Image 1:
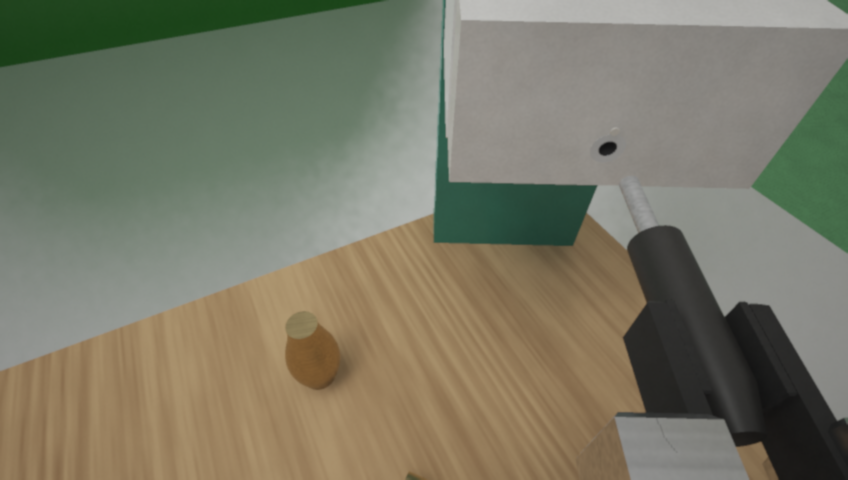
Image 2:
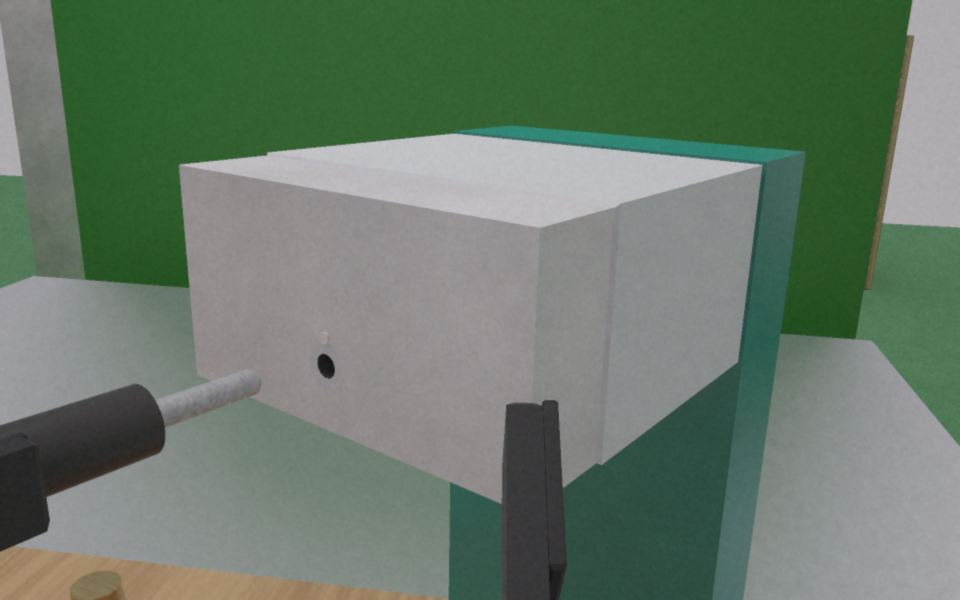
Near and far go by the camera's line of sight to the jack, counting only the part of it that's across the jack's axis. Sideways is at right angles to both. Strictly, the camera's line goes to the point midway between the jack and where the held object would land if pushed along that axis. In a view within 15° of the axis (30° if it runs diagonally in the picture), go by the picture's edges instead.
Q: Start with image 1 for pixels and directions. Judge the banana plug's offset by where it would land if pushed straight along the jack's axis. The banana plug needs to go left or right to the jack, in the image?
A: Left
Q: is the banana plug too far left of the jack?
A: no
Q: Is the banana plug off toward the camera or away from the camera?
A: toward the camera
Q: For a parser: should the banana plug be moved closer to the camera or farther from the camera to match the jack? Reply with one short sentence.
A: It should be moved farther from the camera.
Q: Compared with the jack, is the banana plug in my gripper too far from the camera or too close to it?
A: It's too close to the camera.
